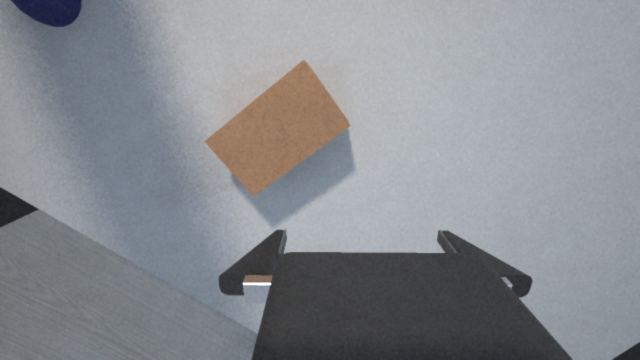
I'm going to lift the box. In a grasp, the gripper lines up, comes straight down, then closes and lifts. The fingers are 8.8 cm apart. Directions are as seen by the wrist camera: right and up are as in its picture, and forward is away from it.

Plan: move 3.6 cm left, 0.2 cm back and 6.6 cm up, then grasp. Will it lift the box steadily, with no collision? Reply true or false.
true

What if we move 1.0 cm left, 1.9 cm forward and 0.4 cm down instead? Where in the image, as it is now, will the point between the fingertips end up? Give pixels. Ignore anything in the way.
(342, 235)

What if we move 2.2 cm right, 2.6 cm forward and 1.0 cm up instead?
(388, 212)
